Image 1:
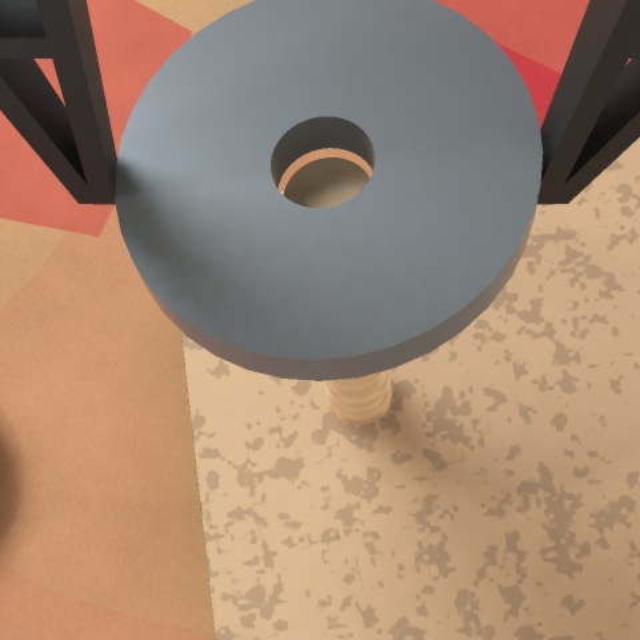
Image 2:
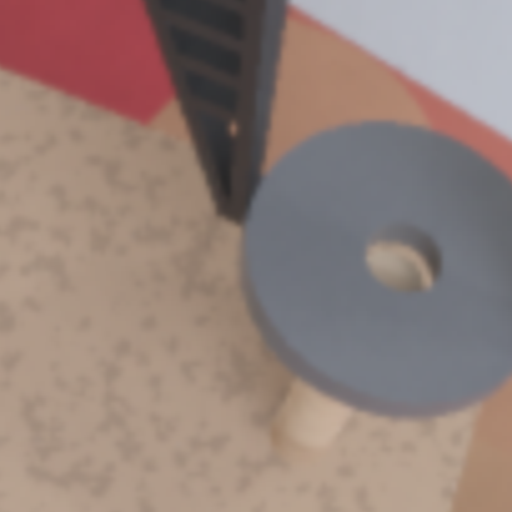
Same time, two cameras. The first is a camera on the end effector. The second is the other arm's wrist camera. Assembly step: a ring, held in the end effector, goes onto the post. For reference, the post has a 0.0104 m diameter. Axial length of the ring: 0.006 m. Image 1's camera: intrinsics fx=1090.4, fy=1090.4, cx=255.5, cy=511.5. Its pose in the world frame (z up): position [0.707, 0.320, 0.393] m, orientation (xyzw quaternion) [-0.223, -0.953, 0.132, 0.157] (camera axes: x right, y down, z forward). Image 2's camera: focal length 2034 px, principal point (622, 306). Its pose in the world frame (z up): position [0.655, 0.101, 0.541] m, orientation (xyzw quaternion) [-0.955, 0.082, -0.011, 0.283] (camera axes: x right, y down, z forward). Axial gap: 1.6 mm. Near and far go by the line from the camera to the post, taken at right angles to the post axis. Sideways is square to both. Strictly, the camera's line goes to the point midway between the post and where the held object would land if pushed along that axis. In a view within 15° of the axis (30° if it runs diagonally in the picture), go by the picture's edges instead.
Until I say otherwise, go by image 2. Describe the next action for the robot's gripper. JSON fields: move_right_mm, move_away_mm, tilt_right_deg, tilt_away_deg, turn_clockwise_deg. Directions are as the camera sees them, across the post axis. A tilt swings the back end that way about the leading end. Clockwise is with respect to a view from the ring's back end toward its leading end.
{"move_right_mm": 0.0, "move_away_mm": -0.3, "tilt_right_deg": 0, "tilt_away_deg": 0, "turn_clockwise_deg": 0}
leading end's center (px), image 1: (327, 191)
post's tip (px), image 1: (328, 197)
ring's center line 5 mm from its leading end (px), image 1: (323, 166)
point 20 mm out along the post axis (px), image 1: (310, 82)
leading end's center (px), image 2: (393, 276)
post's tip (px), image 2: (390, 282)
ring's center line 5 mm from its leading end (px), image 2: (402, 260)
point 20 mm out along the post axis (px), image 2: (427, 218)
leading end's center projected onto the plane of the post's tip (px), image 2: (391, 281)
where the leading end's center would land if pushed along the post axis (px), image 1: (328, 199)
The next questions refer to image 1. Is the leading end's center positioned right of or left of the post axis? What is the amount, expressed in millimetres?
0.0 mm
